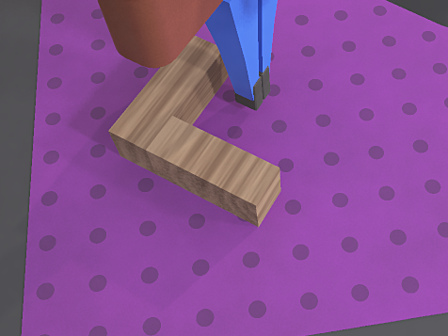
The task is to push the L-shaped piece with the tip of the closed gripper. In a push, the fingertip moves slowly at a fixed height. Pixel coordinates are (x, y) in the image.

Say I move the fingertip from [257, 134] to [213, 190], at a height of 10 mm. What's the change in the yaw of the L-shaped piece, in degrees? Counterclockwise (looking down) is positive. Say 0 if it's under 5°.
-31

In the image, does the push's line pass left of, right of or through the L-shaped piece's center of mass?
Right of it

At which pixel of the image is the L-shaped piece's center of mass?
[191, 132]

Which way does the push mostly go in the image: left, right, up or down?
down
